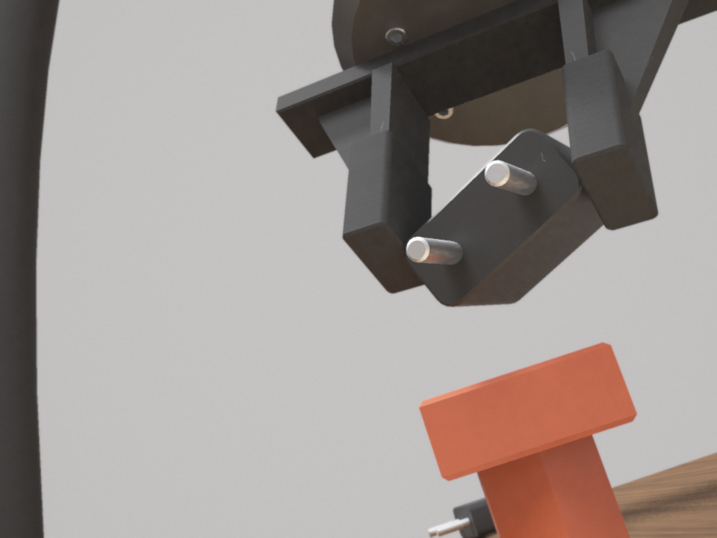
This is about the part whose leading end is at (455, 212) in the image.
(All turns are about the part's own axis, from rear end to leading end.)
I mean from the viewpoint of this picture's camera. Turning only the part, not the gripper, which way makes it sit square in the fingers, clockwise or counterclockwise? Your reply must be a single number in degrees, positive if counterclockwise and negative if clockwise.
-26
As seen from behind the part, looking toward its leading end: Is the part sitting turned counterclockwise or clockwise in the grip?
clockwise
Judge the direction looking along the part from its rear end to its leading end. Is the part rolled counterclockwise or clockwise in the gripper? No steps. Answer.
clockwise
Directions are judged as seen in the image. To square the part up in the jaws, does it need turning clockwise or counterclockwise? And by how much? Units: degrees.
26° clockwise
